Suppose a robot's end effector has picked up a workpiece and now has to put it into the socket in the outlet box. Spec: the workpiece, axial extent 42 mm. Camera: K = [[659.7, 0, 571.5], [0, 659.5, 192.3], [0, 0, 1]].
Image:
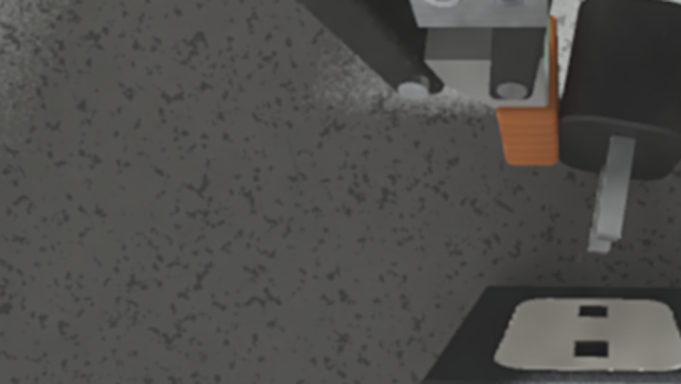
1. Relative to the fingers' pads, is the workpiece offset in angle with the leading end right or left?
left
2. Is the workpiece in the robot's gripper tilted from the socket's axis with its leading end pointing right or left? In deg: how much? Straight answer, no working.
left, 9 degrees
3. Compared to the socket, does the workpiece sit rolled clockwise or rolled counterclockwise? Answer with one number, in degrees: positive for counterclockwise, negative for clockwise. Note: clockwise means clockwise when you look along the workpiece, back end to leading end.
+3
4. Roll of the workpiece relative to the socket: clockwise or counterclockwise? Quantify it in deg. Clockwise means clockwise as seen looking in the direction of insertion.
counterclockwise, 3 degrees
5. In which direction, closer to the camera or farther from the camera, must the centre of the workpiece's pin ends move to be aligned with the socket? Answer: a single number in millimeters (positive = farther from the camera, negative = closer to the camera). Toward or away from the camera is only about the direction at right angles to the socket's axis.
-1.3
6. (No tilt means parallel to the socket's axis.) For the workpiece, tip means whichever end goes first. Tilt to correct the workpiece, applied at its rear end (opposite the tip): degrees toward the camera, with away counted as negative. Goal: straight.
18°
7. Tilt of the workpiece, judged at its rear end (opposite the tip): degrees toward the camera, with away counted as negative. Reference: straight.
-18°
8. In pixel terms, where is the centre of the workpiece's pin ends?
(601, 246)
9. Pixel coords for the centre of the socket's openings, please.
(592, 328)
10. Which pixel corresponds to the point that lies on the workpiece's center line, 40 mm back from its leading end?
(634, 49)
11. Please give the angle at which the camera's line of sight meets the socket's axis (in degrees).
72 degrees
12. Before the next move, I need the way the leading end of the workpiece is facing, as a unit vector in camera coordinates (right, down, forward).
[-0.17, 0.97, -0.19]
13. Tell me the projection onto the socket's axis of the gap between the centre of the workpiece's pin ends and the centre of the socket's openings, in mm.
15.4 mm
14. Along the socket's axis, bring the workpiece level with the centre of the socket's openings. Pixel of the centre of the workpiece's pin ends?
(601, 326)
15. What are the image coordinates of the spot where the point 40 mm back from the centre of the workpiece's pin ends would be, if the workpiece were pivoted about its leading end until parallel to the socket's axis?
(602, 28)
